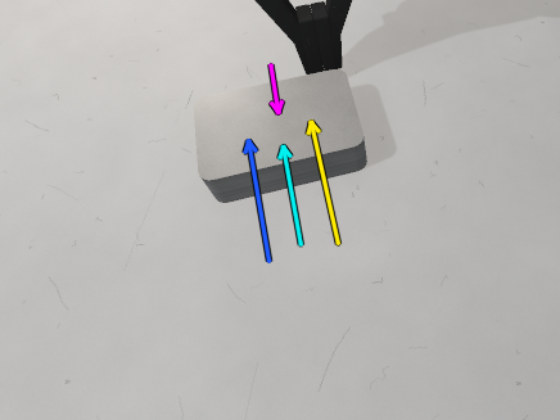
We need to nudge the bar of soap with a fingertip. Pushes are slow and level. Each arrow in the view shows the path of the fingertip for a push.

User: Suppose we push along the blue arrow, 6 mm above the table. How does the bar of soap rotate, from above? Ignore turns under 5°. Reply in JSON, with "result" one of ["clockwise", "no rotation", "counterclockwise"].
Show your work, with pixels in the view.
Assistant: The push goes from [269, 260] to [248, 141].
In the view, it goes mostly up.
The center of mass is at [282, 133]. Projected to the push's height, it's at [284, 139].
The push's line passes left of the center of mass.
Pushing up, left of the center of mass, turns it clockwise.
Answer: {"result": "clockwise"}
